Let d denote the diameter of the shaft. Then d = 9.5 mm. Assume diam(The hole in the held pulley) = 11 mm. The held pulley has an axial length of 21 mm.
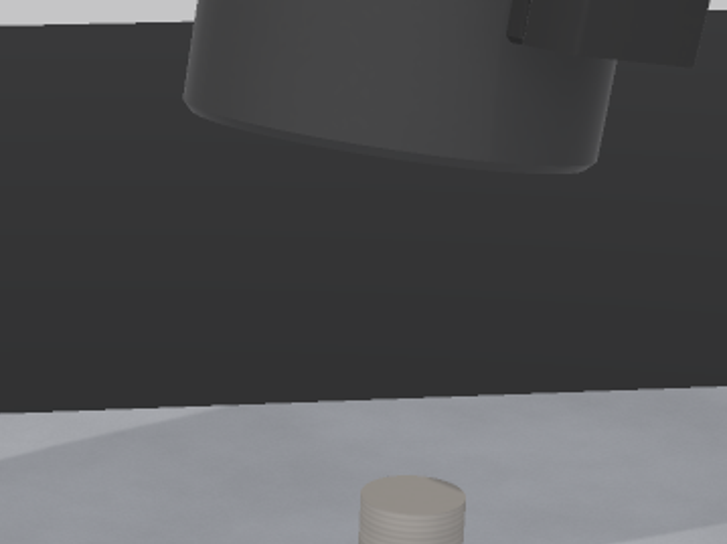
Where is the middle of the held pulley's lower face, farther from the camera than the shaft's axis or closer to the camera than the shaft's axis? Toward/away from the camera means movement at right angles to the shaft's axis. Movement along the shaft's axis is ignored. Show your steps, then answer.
Lower end at (386, 136), shaft at (413, 494)
Gap along the axis ≈ 32.0 mm
Pushed straight on, it lands at (370, 476)
Its miss has a component of 16.4 px farther from the camera
Scale that way ≈ 4.05 px/mm
Offset = 16.4 / 4.05 = 4.0 mm
Final answer: farther
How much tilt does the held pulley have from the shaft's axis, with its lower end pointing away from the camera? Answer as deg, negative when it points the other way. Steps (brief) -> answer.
Lower end at (386, 136)
10 mm back along its center line: (406, 21)
If it were straight, that would be at (392, 22)
The difference has a component of 2.8 px farther from the camera
At about 2.1 px/mm, that's 2.8 / 2.1 = 1.3 mm
Its top leans asin(1.3 / 10) = 7° that way, so its lower end points closer to the camera
Final answer: -7
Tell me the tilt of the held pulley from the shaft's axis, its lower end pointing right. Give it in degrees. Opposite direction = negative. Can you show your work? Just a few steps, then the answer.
Lower end at (386, 136)
10 mm back along its center line: (406, 21)
If it were straight, that would be at (392, 22)
The difference has a component of 14.1 px right
At about 11.73 px/mm, that's 14.1 / 11.73 = 1.2 mm
Its top leans asin(1.2 / 10) = 7° that way, so its lower end points left
Final answer: -7
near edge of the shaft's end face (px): (412, 514)
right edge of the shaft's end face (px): (466, 497)
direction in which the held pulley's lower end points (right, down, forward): [-0.13, 0.95, 0.27]
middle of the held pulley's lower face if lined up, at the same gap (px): (432, 149)
